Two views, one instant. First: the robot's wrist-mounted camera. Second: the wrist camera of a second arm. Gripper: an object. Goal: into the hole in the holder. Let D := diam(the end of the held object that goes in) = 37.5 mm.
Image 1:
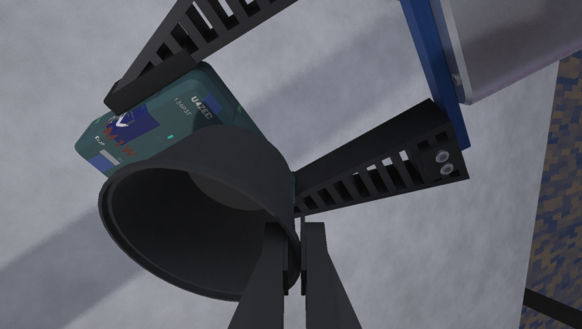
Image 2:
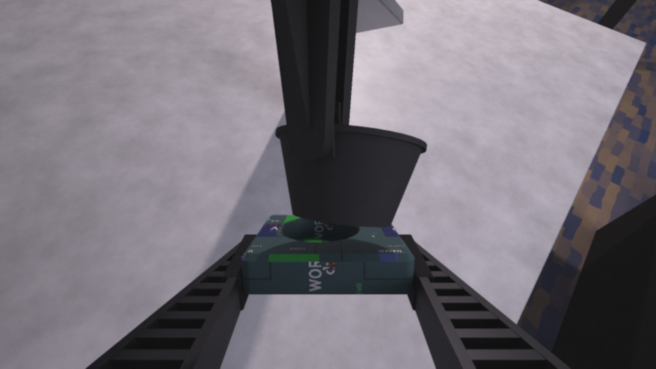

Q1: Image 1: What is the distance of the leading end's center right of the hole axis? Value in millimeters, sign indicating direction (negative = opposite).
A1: 14.7

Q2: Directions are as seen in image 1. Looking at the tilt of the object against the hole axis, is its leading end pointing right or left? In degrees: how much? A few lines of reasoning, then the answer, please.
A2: Leading end at (236,171)
30 mm back along its center line: (199,244)
If it were straight, that would be at (222,246)
The difference has a component of 23.0 px left
At about 3.78 px/mm, that's 23.0 / 3.78 = 6.1 mm
Its tail end leans asin(6.1 / 30) = 12° that way, so its leading end points right
Answer: 12 degrees right

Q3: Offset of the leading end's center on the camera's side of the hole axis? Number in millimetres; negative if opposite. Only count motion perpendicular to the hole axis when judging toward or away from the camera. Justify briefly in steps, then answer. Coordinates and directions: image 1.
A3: Image 1: leading end at (236,171), hole at (188,191)
Image 2: leading end at (341,218), hole at (319,227)
Let g be the gap along the axis, d the offset away from image 1's camera, and s the offset to the right in image 1
s ≈ 14.7 mm
In image 1 it looks -10.4 mm out along the axis: 0.74 g + 0.67 d - 0.04 s = -10.4
In image 2 it looks 8.3 mm across the axis (right is positive): -0.65 d - 0.76 s = 8.3
Solving: g = 13.9 mm, d = -30.0 mm
Answer: 30.0
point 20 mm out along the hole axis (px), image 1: (176,230)
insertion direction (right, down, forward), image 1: [0.00, -0.66, 0.75]
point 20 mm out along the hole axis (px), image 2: (319,187)
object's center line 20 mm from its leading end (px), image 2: (347,166)
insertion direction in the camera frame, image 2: [0.00, 0.98, 0.18]
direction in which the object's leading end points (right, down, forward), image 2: [-0.11, 0.99, 0.00]
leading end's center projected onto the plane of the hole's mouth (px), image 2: (341,253)
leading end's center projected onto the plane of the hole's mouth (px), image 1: (241,145)
